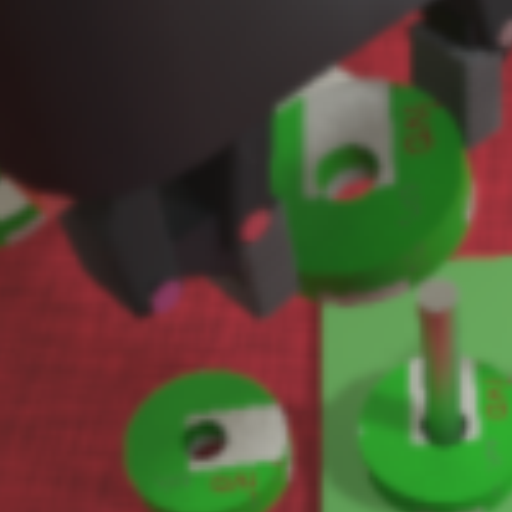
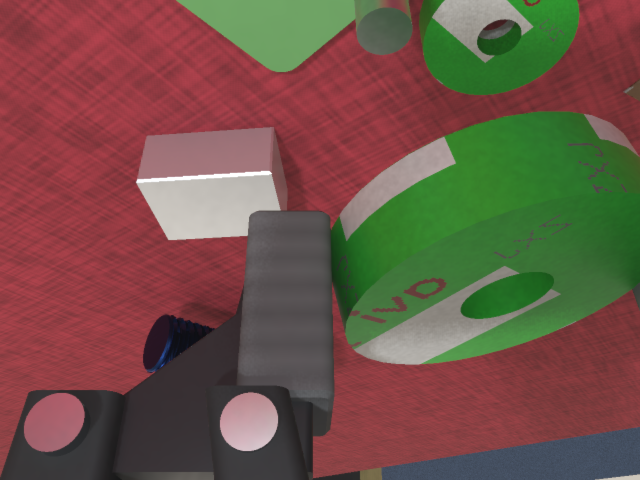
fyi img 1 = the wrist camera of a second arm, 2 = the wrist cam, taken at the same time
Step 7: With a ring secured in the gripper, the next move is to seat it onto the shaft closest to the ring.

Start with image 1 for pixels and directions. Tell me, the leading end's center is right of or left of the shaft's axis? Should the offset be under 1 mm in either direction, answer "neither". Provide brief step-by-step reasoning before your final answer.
Leading end at (361, 207), shaft at (437, 294)
Gap along the axis ≈ 26.5 mm
Pushed straight on, it lands at (373, 306)
Its miss has a component of 65.0 px left
Scale that way ≈ 5.67 px/mm
Offset = 65.0 / 5.67 = 11.5 mm
Answer: Left

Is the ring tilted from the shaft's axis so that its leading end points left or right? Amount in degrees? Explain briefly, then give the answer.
Leading end at (361, 207)
10 mm back along its center line: (346, 171)
If it were straight, that would be at (356, 163)
The difference has a component of 9.8 px left
At about 6.6 px/mm, that's 9.8 / 6.6 = 1.5 mm
Its tail end leans asin(1.5 / 10) = 9° that way, so its leading end points right
Answer: 9 degrees right

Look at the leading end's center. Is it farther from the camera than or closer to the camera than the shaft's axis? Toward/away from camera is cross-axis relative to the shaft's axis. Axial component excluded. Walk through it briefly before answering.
Image 1: leading end at (361, 207), shaft at (437, 294)
Image 2: leading end at (474, 222), shaft at (384, 32)
Let g be the gap along the axis, d the offset away from image 1's camera, and s the offset to the right in image 1
s ≈ -11.5 mm
In image 1 it looks 14.4 mm out along the axis: 0.61 g + 0.79 d + 0.04 s = 14.4
In image 2 it looks 7.9 mm across the axis (right is positive): -0.81 d - 0.58 s = 7.9
Solving: g = 26.3 mm, d = -1.5 mm
Answer: Closer

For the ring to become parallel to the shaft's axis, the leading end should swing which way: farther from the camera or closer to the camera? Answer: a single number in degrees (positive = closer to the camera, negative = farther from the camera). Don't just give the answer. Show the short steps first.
Leading end at (361, 207)
10 mm back along its center line: (346, 171)
If it were straight, that would be at (356, 163)
The difference has a component of 6.1 px closer to the camera
At about 4.75 px/mm, that's 6.1 / 4.75 = 1.3 mm
Its tail end leans asin(1.3 / 10) = 7° that way, so its leading end points farther from the camera
Answer: 7
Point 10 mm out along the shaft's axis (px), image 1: (436, 258)
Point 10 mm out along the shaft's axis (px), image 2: (390, 82)
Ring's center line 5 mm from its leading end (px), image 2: (490, 258)
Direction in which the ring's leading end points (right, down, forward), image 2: [-0.20, -0.82, 0.54]
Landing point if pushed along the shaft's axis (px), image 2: (445, 71)

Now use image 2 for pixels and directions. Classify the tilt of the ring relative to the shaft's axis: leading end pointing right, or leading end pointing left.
Left
